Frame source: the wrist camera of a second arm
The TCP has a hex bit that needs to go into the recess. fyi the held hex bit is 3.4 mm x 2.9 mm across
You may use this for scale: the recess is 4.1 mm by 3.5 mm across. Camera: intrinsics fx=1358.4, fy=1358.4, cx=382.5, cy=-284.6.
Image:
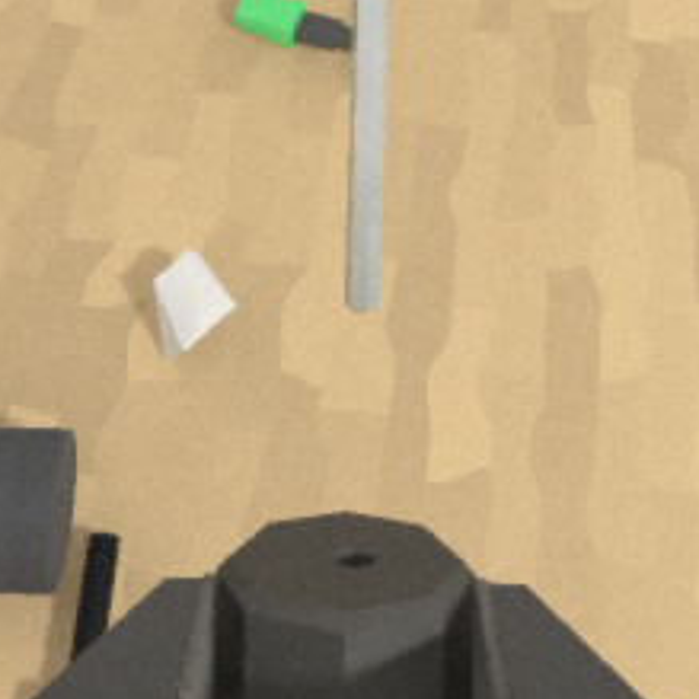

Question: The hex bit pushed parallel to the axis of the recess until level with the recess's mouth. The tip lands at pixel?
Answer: [354, 599]
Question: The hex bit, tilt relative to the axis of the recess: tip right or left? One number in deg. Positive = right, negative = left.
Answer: 0
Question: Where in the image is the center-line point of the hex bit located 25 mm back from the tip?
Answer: [369, 32]
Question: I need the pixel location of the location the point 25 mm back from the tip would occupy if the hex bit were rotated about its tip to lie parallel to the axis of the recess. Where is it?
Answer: [369, 32]
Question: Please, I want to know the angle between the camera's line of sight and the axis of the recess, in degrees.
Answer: 69 degrees
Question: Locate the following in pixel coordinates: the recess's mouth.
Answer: [354, 557]
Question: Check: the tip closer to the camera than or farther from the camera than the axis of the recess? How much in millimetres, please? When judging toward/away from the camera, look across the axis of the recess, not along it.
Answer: Closer, 8.7 mm
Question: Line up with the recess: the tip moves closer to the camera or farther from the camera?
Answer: Farther
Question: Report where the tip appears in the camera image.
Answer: [362, 307]
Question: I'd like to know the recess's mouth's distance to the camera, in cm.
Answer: 15.3 cm
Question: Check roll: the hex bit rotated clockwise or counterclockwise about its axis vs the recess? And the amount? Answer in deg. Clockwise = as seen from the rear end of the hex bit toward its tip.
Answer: Can't tell exactly from this view: probably between 15 degrees clockwise and 26 degrees counterclockwise. A closer look or another angle would help.
